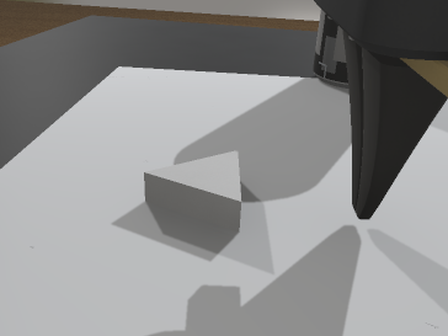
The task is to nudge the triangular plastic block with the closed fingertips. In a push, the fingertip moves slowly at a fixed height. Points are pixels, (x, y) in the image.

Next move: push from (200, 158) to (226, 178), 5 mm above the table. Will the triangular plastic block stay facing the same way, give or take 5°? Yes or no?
No
